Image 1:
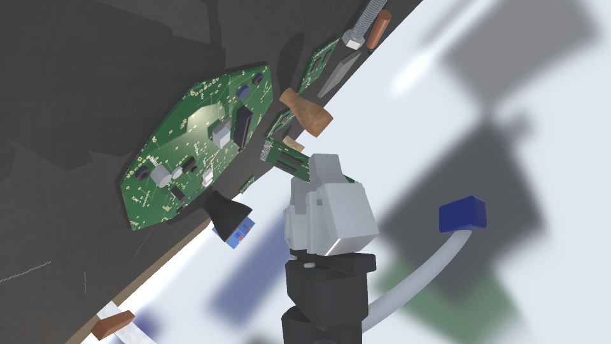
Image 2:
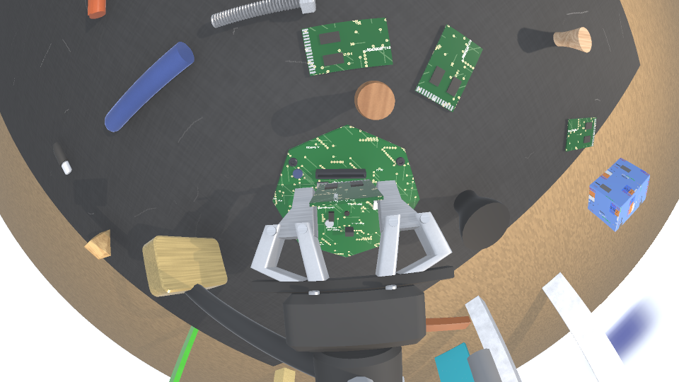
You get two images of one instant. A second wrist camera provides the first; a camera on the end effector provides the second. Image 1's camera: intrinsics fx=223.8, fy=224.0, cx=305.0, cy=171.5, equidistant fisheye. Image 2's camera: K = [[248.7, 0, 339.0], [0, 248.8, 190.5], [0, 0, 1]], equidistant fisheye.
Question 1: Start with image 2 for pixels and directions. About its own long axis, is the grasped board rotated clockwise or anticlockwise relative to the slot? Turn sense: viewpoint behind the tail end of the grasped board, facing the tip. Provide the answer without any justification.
anticlockwise

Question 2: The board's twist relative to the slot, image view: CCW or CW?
CCW

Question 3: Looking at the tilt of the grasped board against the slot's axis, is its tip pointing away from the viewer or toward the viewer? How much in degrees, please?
away, 16 deg

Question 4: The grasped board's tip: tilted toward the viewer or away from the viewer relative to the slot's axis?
away
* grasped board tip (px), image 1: [262, 148]
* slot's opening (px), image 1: [246, 133]
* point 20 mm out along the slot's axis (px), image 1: [273, 157]
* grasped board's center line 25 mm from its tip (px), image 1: [303, 168]
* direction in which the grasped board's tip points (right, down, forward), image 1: [-0.89, -0.44, -0.16]
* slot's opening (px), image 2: [340, 175]
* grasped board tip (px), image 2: [344, 182]
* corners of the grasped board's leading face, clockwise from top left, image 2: [319, 184], [369, 179], [369, 181], [320, 186]
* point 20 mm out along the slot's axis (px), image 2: [341, 189]
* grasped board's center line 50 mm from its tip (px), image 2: [346, 200]
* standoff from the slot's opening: 12.2 mm
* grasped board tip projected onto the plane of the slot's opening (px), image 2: [344, 175]
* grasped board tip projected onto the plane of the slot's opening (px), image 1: [246, 134]
